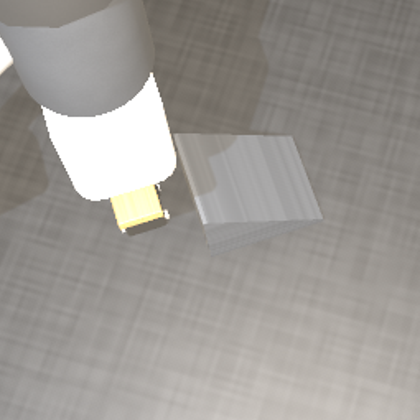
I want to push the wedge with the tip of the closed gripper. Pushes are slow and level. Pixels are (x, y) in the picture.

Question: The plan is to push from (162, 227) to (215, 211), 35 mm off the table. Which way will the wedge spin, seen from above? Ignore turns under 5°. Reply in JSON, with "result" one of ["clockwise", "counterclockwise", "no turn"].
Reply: {"result": "counterclockwise"}
